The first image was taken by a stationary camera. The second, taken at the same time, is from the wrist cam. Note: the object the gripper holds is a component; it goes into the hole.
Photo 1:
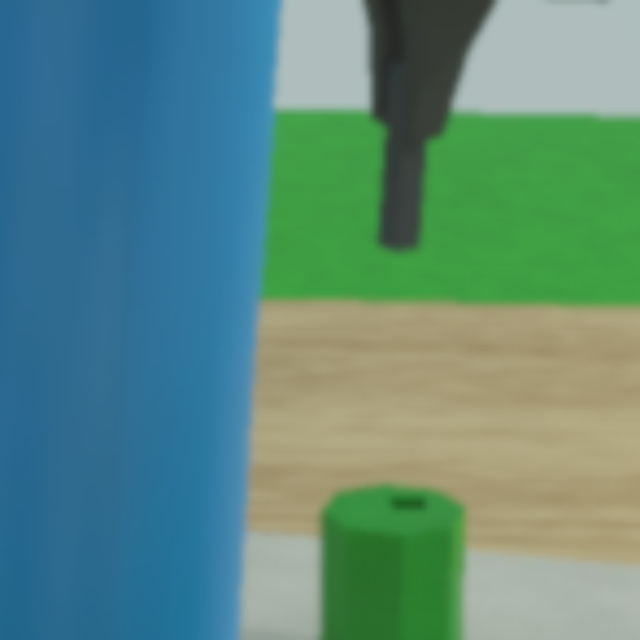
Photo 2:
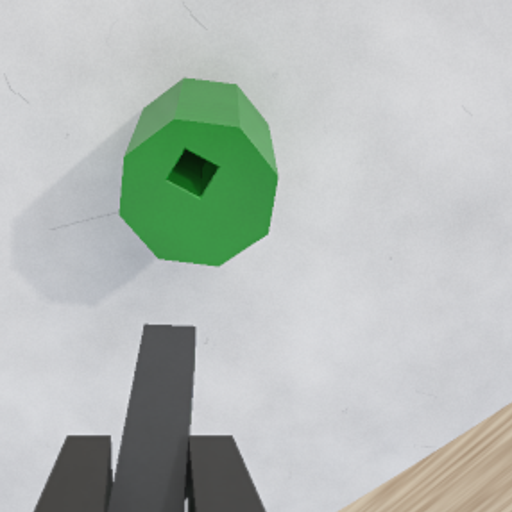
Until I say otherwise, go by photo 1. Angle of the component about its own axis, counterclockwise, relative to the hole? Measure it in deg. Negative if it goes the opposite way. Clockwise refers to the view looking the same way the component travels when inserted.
28
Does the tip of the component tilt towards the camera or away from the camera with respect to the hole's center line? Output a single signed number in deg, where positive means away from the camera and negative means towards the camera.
-2
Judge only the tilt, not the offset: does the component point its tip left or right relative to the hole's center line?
Left
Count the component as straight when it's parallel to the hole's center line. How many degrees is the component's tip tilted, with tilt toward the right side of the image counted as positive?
-3°
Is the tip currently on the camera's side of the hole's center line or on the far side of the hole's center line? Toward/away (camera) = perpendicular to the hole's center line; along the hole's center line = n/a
Camera's side
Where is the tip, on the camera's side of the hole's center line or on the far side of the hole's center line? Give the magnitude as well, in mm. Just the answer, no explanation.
2.3 mm to the camera's side
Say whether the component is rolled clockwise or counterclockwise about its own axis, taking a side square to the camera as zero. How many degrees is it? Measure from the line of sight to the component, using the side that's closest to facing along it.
Hard to tell from this view: probably between 11° counterclockwise and 77° counterclockwise. I'd look again from closer, or from another side.
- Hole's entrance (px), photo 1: (407, 503)
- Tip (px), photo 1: (398, 248)
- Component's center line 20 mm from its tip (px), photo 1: (403, 179)
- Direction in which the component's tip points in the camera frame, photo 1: [-0.06, 0.97, 0.22]
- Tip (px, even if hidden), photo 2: (169, 346)
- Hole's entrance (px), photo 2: (192, 173)
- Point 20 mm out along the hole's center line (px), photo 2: (189, 200)
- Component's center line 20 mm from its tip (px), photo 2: (162, 408)
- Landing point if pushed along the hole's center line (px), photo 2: (189, 191)
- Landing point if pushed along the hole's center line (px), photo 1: (392, 505)
